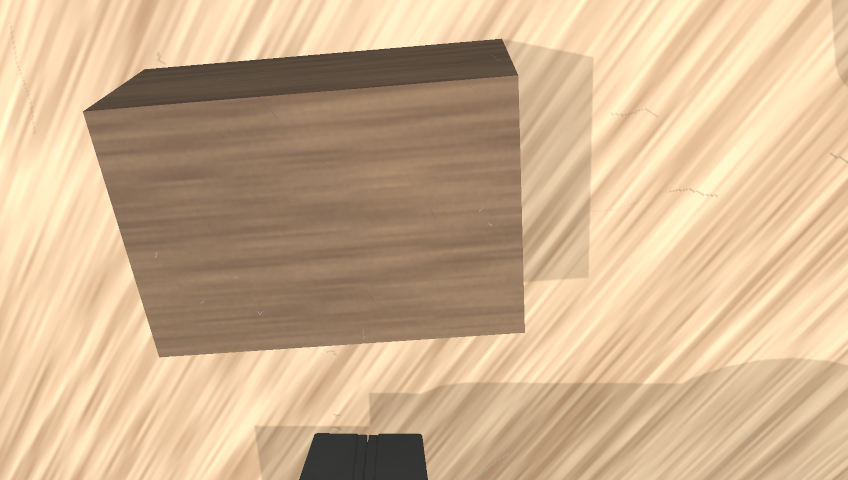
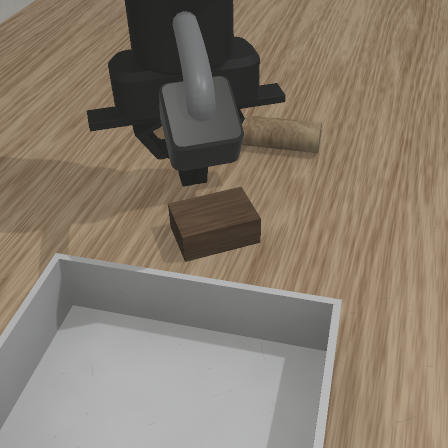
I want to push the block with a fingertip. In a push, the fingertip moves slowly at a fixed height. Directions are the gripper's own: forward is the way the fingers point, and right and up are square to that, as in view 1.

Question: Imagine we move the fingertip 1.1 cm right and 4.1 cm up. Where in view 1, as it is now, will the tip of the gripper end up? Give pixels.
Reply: (434, 261)

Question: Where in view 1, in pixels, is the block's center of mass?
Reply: (330, 198)

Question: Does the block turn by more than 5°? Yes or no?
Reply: Yes

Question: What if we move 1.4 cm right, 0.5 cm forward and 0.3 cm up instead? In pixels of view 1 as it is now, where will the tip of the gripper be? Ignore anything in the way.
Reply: (449, 431)
